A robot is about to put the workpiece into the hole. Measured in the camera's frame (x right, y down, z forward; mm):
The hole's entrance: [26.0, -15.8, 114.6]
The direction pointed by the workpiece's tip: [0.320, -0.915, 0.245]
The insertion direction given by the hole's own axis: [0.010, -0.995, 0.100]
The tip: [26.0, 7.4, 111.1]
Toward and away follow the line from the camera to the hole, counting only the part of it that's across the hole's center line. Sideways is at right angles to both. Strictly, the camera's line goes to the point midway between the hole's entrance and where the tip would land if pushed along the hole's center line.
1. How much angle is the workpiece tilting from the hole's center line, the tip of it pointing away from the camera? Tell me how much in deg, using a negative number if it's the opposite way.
+13
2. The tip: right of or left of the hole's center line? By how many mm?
Right, 0.5 mm
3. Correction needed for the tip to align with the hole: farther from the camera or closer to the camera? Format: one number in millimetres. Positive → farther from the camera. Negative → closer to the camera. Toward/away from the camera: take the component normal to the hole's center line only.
+1.1
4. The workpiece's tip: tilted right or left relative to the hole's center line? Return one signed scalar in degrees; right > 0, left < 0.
+16
